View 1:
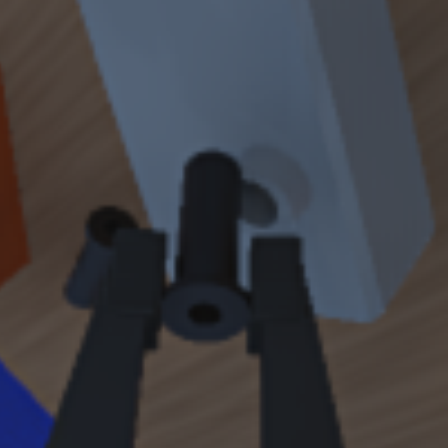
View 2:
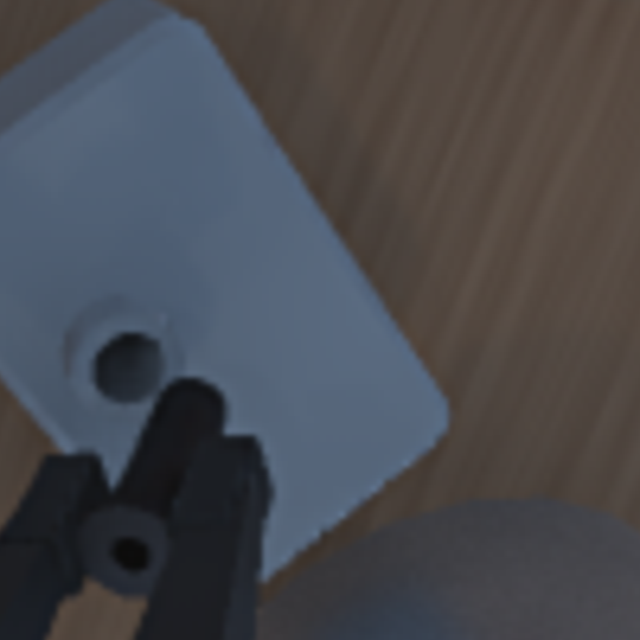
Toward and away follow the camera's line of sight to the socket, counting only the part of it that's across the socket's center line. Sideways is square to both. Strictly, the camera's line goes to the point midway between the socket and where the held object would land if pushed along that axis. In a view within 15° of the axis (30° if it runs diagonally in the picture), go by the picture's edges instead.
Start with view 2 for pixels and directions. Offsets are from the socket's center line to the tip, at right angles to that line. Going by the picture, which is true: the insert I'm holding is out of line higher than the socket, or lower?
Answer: lower

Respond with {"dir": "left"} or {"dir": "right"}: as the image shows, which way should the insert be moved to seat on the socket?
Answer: {"dir": "left"}

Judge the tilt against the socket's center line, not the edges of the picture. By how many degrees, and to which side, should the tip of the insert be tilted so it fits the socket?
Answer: 29.4° to the left

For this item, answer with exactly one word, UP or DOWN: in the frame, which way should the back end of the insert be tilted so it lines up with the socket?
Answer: UP
